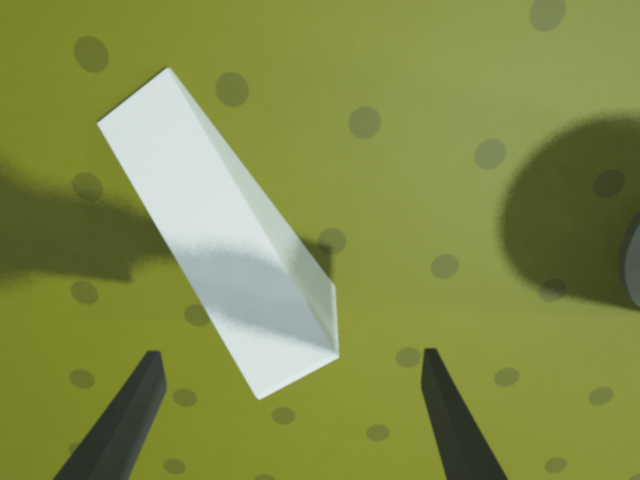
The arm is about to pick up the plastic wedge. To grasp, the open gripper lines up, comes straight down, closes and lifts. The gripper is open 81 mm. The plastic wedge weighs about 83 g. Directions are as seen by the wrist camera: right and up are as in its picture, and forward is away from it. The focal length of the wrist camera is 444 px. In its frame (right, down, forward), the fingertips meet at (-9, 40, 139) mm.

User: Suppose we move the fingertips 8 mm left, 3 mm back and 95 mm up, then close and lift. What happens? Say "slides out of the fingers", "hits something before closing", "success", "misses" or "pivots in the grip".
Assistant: misses

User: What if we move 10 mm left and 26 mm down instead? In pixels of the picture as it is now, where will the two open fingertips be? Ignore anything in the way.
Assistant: (130, 450) and (388, 448)

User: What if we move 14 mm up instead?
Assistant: (163, 324) and (422, 322)

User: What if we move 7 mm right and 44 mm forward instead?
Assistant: (219, 337) and (415, 335)

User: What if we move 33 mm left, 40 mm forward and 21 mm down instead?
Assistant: (116, 391) and (316, 389)
